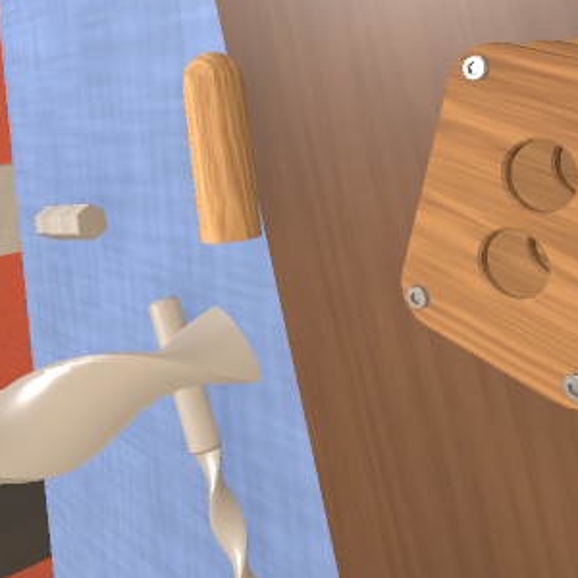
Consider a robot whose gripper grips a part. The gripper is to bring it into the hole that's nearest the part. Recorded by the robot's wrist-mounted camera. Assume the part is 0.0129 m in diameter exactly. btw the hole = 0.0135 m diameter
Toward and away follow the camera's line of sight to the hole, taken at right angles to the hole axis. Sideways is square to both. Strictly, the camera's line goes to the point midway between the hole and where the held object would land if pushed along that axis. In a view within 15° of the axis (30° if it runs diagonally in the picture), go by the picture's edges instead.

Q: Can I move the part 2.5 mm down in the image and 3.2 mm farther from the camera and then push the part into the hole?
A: Not yet. That move goes the wrong way. Swing the part's tail end 4° up in the image and 3° closer to the camera, pivoting on its leading end. Shift the part 2.5 mm down in the image and 3.2 mm closer to the camera. Then slide it straight in.
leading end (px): (235, 343)
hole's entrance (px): (512, 265)
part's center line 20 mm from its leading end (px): (117, 392)
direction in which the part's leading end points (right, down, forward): [0.83, -0.19, 0.52]
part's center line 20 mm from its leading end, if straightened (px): (118, 382)
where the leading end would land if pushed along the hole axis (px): (492, 257)
